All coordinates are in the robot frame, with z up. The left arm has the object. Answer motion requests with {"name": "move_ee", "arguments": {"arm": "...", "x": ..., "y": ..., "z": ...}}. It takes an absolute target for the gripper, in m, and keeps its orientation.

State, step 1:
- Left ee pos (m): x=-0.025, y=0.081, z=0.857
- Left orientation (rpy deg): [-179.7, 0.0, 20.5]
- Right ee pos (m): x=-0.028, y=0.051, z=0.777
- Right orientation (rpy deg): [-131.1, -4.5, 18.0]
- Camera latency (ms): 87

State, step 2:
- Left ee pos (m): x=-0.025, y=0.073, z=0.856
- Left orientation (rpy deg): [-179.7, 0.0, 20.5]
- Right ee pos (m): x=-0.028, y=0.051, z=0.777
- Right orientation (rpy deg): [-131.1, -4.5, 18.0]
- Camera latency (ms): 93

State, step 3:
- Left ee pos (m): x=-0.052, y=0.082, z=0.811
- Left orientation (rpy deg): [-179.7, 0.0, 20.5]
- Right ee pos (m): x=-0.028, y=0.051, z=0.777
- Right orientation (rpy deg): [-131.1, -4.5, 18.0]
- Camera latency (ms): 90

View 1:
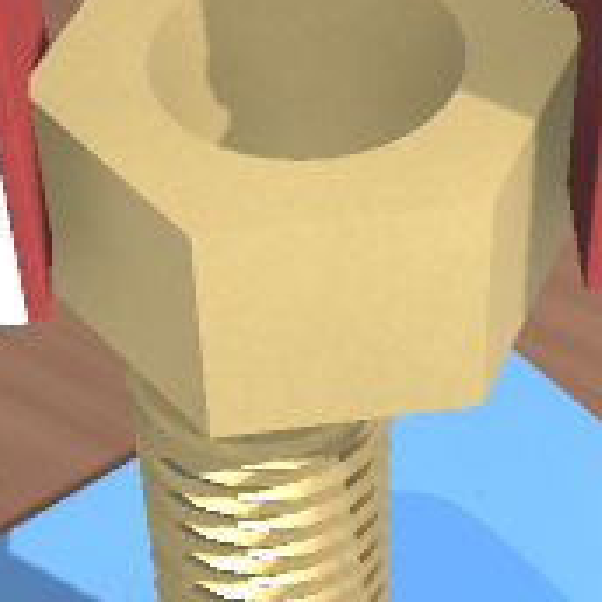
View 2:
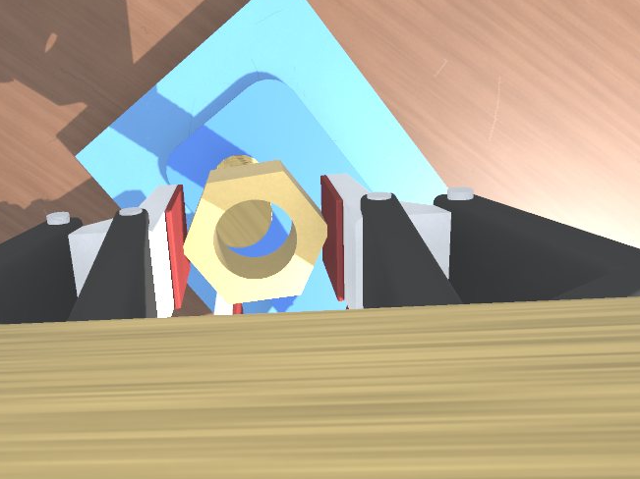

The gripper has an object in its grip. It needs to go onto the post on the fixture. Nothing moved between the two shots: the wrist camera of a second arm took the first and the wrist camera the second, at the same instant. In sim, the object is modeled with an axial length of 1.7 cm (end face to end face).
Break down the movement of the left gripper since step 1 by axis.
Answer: x=-0.027, y=0.001, z=-0.046
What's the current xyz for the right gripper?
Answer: x=-0.028, y=0.051, z=0.777
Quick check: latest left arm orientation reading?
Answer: [-179.7, 0.0, 20.5]
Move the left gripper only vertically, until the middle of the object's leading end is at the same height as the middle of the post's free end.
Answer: {"name": "move_ee", "arguments": {"arm": "left", "x": -0.052, "y": 0.082, "z": 0.803}}
